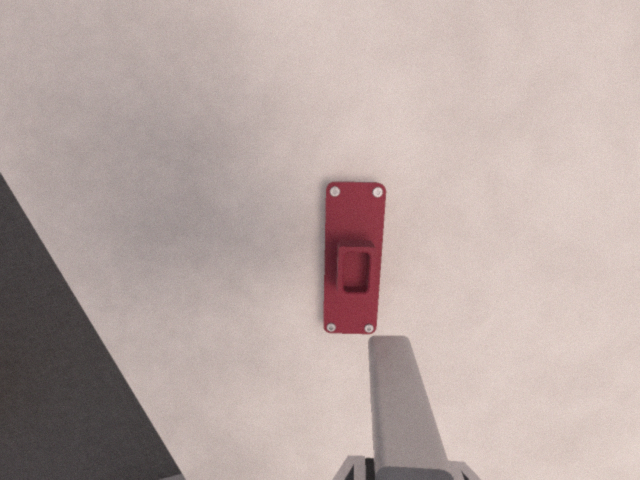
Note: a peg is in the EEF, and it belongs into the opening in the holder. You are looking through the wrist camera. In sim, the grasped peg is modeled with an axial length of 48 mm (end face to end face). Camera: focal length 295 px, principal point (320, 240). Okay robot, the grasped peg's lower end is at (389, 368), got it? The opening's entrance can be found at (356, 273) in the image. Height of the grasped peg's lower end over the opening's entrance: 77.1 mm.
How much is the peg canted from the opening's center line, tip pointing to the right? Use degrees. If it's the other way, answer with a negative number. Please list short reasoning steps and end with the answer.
Tip at (389, 368)
30 mm back along its center line: (401, 440)
If it were straight, that would be at (413, 447)
The difference has a component of 10.0 px to the left
At about 3.95 px/mm, that's 10.0 / 3.95 = 2.5 mm
Its tail end leans asin(2.5 / 30) = 5° that way, so its tip points to the right
Answer: 5
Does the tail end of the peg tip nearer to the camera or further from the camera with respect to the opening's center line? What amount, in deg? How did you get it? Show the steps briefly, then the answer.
If it were straight, the peg would be seen about 39° from end-on
It's seen about 35° from end-on
Its tail end leans 39 - 35 = 4° nearer to the camera, so its tip points further from the camera
Answer: 4° nearer
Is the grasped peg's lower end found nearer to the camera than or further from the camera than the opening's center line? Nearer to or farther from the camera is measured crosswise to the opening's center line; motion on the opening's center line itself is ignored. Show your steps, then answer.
Tip at (389, 368), opening at (356, 273)
Gap along the axis ≈ 77.1 mm
Pushed straight in, it lands at (363, 282)
Its miss has a component of 10.2 px further from the camera
Scale that way ≈ 1.54 px/mm
Offset = 10.2 / 1.54 = 6.6 mm
Answer: further
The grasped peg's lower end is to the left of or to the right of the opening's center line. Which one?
right
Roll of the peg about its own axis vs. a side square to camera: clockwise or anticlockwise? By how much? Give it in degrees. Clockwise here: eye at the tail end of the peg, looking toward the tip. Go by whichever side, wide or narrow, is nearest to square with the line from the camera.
7° clockwise
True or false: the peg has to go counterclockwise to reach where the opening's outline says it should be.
False.
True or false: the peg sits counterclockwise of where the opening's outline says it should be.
True.
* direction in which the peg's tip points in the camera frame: [0.13, -0.20, 0.97]
